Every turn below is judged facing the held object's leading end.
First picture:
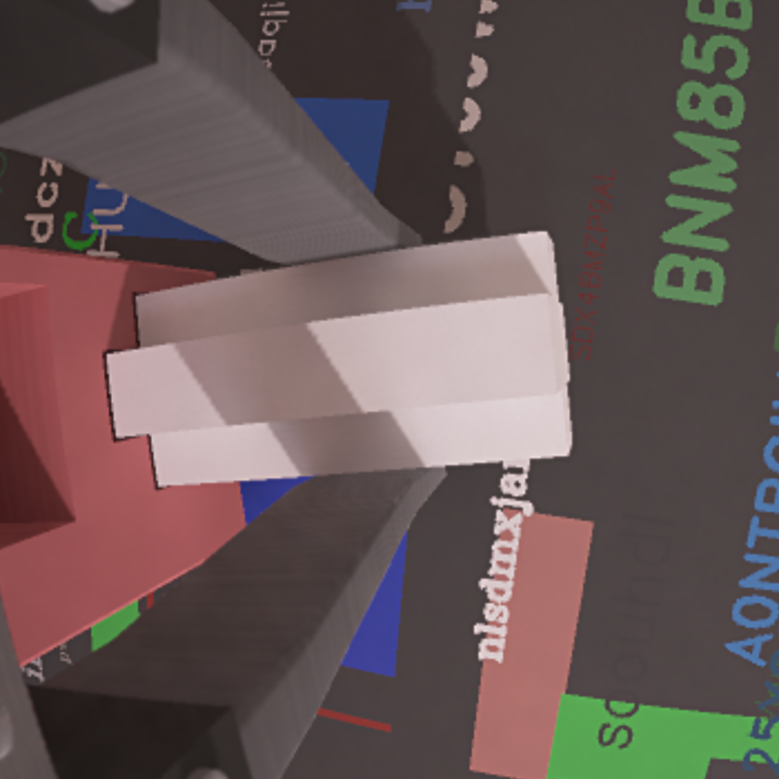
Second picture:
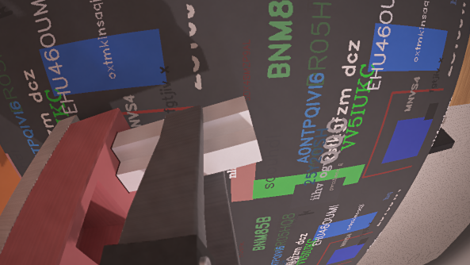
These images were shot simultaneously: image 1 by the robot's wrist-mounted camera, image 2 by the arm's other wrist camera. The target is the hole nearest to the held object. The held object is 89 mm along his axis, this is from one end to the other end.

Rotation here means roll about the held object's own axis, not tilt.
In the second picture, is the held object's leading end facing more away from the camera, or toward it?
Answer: Away
